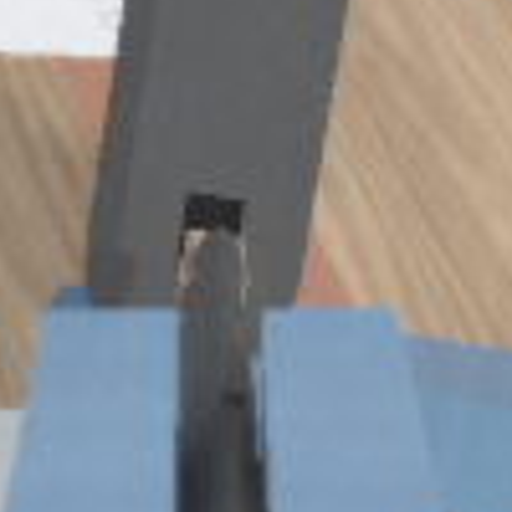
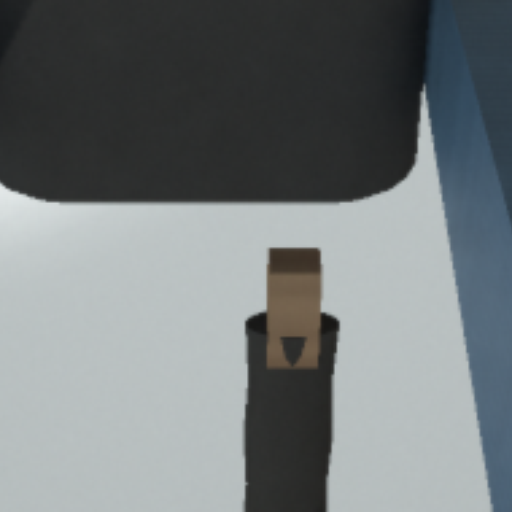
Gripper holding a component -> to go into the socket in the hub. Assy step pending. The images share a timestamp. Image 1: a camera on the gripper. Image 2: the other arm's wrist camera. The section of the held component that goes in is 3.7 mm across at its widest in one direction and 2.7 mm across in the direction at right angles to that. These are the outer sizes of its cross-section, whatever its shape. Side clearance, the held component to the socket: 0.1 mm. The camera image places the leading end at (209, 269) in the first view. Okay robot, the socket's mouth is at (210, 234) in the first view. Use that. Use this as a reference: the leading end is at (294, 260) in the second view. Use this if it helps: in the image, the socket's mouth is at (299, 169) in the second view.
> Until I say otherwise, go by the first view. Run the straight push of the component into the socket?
Yes. It's lined up and straight, so slide it straight in.
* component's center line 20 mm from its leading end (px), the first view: (214, 382)
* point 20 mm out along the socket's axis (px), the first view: (214, 332)
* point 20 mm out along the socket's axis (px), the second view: (290, 381)
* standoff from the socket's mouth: 8.2 mm
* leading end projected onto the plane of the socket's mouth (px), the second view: (298, 168)
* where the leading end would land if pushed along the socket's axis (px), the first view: (207, 232)
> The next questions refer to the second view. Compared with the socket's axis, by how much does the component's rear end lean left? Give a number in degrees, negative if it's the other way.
-0.1
